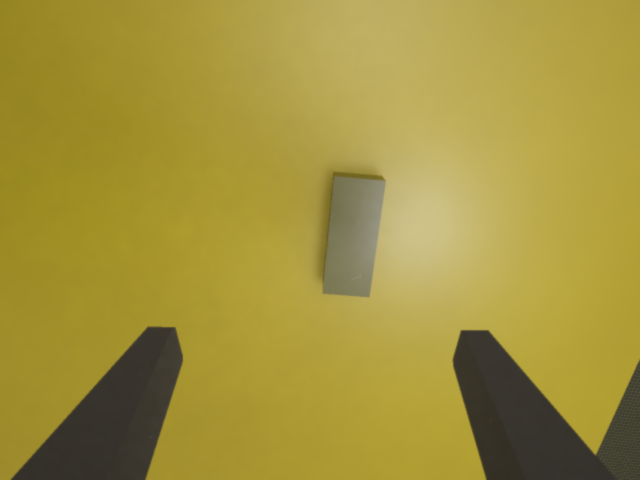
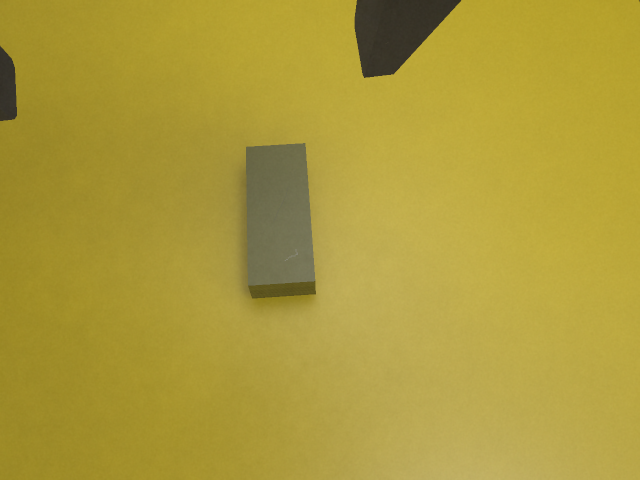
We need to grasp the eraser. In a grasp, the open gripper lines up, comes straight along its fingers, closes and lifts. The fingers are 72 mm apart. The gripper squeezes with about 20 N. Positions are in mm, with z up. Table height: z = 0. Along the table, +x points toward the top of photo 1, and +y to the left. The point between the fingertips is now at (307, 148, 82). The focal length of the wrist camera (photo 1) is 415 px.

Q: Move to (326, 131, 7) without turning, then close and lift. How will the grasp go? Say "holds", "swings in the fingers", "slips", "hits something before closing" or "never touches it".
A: holds

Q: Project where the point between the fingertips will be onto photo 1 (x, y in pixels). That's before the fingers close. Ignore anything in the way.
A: (359, 202)

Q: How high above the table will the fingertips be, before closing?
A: 7 mm

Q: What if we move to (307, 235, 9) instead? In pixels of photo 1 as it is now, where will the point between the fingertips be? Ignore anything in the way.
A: (115, 246)

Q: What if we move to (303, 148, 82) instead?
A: (318, 357)

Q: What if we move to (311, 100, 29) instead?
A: (447, 254)

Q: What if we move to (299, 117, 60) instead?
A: (418, 325)
